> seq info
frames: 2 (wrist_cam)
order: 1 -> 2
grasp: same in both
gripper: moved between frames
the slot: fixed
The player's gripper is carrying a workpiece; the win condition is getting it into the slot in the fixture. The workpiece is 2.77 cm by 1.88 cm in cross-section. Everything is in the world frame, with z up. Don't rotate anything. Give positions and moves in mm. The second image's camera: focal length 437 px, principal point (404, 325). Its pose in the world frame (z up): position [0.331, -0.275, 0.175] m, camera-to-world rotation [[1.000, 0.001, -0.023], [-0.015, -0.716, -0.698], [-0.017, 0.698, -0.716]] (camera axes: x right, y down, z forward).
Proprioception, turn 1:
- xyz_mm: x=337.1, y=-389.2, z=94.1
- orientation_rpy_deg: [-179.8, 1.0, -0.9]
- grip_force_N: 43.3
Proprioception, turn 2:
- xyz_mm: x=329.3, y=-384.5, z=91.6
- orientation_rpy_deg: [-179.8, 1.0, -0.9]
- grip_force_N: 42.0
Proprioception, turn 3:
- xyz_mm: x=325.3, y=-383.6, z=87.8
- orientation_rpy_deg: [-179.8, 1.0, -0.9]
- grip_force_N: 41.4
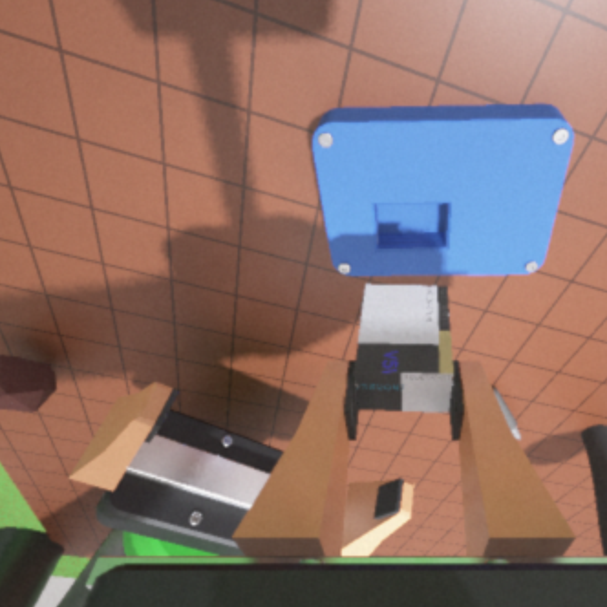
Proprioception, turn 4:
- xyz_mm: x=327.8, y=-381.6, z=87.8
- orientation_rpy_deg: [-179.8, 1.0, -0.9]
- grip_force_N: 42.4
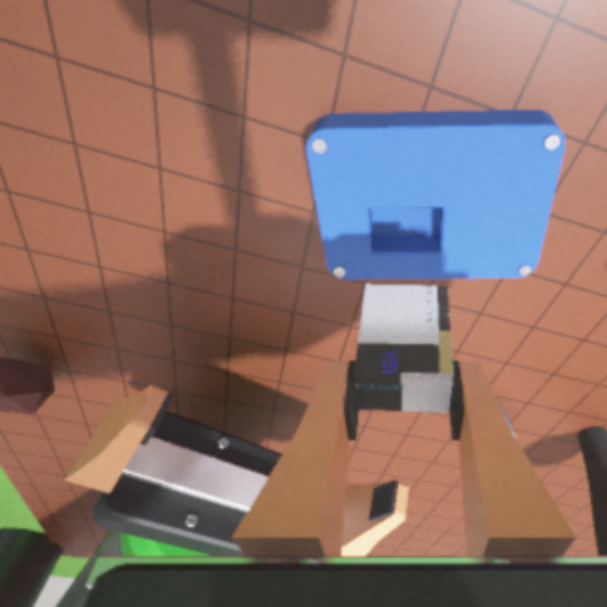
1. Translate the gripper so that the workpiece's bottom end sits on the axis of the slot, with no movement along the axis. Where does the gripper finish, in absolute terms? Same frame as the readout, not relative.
x=326.8, y=-378.9, z=87.8
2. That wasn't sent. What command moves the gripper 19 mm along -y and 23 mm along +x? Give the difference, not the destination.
x=23.0, y=-19.0, z=0.0
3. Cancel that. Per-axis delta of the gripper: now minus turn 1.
x=-9.3, y=7.6, z=-6.3
